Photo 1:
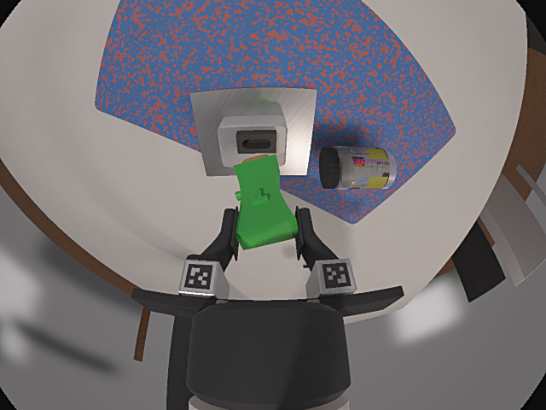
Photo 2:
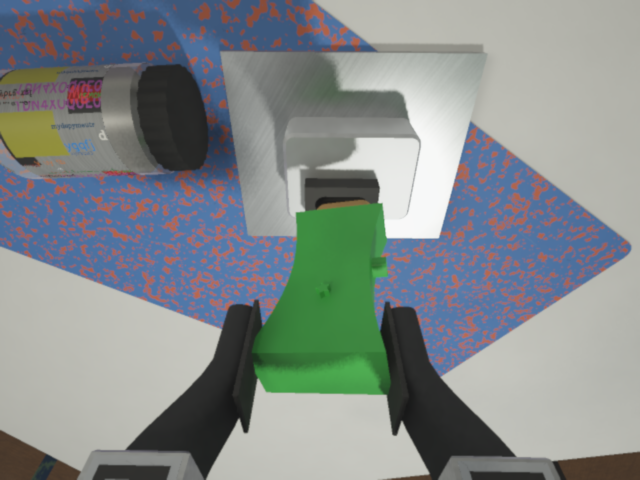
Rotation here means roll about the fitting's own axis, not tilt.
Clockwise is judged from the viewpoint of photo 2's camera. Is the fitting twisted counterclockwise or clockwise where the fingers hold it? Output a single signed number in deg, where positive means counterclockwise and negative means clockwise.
12

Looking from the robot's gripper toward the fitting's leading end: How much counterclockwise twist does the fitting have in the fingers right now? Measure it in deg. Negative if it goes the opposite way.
12
